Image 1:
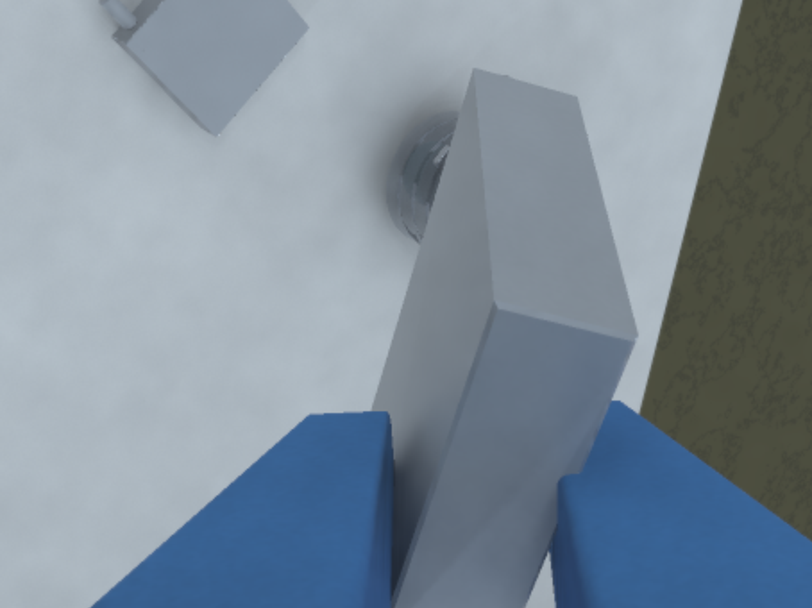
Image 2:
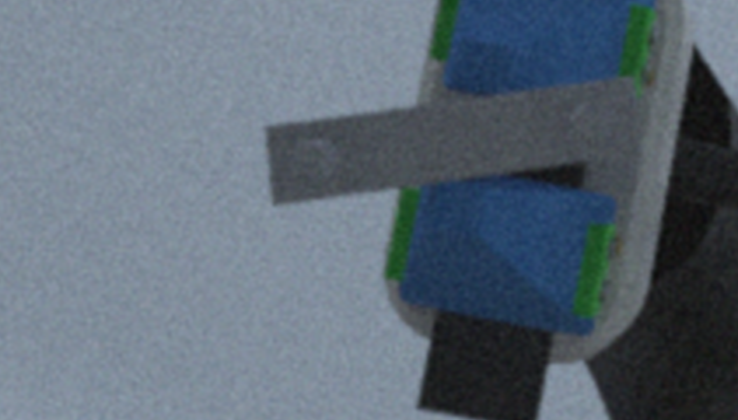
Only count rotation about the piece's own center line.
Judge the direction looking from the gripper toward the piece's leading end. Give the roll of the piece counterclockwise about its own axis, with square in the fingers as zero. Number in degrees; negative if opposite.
-18.3

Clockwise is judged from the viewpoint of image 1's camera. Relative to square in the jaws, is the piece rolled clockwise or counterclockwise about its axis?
Clockwise

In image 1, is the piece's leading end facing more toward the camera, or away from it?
Away

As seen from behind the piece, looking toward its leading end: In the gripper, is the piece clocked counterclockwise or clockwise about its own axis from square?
Clockwise

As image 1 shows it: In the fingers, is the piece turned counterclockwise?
No
